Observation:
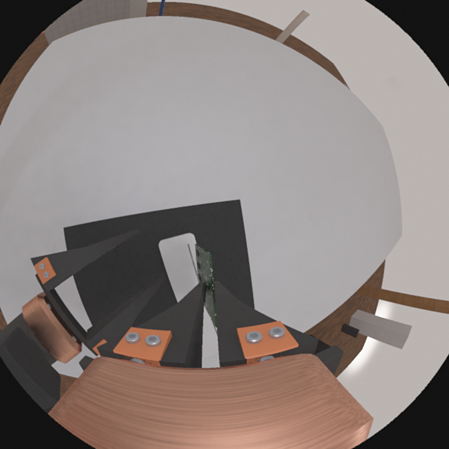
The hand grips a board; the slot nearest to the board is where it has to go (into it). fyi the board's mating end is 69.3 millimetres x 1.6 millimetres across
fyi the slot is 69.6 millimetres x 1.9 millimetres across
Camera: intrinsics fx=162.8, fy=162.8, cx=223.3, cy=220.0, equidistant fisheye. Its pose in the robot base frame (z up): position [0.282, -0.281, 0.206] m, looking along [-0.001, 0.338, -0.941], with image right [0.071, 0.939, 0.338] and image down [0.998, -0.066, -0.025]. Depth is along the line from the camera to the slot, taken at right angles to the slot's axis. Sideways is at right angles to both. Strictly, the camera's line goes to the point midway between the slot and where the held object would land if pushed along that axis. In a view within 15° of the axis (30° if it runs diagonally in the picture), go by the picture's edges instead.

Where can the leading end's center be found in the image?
[197, 272]
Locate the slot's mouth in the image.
[195, 270]
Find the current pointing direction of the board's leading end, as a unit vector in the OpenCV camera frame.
[-0.34, 0.03, 0.94]
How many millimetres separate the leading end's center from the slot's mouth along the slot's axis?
Unclear at this size: about 6 to 28 mm. A closer look would settle it.
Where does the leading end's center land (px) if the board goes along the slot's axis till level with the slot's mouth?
[196, 270]
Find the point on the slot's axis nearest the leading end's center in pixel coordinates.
[197, 272]
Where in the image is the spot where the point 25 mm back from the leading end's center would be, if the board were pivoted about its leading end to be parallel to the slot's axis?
[202, 279]
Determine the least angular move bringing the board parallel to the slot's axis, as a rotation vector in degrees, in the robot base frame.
[0, 0, 0]
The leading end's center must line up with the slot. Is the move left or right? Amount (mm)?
left, 1.1 mm
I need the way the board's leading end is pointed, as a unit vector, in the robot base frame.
[0.00, 0.00, -1.00]
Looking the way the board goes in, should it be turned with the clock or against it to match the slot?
Against it
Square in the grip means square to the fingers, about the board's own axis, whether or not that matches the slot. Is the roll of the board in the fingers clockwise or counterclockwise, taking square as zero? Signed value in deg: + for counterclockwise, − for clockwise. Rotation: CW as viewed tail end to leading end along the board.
0
